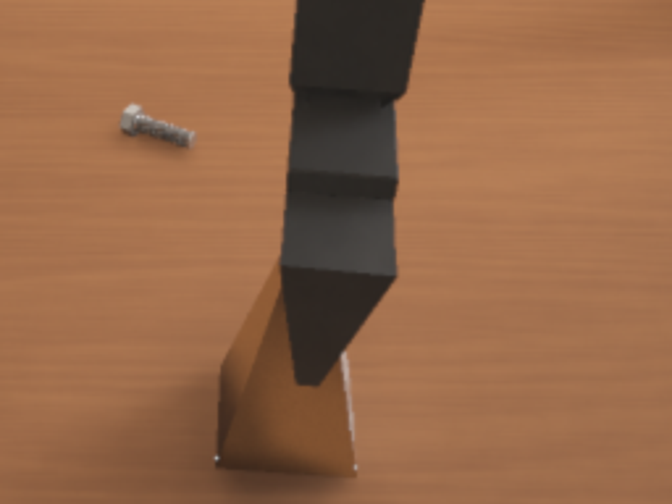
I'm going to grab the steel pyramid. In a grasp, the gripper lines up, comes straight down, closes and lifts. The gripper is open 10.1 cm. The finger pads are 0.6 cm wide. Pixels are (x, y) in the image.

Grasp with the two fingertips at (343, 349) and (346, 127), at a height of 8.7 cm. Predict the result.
The fingers miss it, and close on air.
